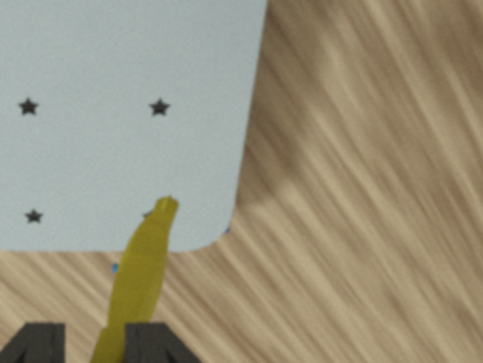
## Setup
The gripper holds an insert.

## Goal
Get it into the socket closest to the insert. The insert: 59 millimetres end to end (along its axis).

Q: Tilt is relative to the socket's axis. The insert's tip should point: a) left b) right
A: a
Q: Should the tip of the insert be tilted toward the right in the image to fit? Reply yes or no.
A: no
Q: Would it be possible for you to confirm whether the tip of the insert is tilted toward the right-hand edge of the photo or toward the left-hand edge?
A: It is tilted toward the right-hand edge.
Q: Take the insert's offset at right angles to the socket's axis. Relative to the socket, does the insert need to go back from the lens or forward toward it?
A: Back from the lens, 1.2 mm.
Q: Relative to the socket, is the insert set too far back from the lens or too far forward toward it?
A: Too far forward toward the lens, 1.2 mm.
